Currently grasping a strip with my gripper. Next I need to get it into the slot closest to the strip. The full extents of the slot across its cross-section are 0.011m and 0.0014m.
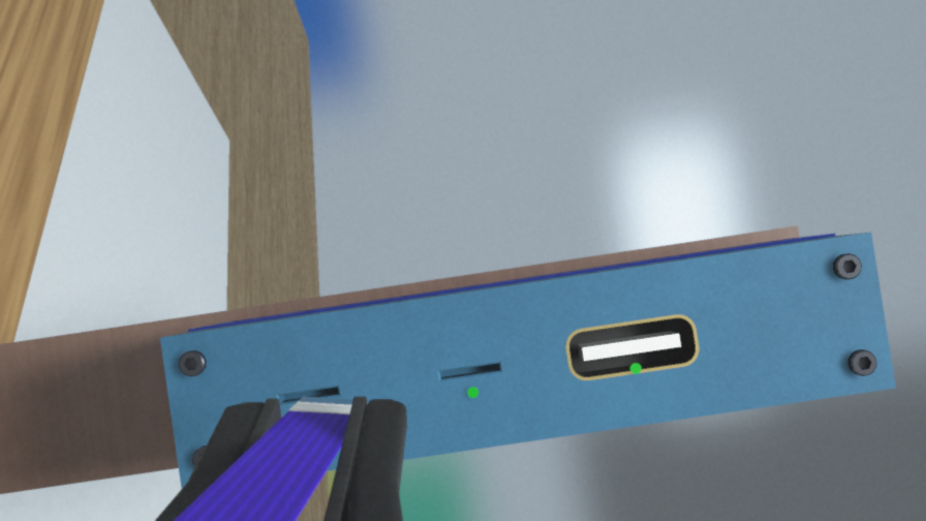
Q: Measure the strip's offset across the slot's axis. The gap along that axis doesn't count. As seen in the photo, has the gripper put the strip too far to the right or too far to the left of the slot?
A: It has put it too far to the right.

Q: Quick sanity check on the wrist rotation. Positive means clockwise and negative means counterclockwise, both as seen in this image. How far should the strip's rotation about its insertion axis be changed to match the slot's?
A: -12°

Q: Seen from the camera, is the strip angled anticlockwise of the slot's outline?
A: No

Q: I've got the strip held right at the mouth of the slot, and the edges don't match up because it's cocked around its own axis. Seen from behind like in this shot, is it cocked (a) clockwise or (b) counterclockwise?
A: a

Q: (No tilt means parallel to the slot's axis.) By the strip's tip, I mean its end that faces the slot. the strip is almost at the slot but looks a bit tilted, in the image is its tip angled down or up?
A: its tip is angled up.

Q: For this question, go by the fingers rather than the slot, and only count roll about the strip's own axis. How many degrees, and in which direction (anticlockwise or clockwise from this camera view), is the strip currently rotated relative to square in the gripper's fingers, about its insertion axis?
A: 5°, clockwise

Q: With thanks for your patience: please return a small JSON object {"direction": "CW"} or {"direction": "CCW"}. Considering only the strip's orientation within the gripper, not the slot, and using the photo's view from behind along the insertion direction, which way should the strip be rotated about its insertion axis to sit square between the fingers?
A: {"direction": "CCW"}

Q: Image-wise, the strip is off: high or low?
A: High

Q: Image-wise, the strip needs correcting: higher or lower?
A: Lower
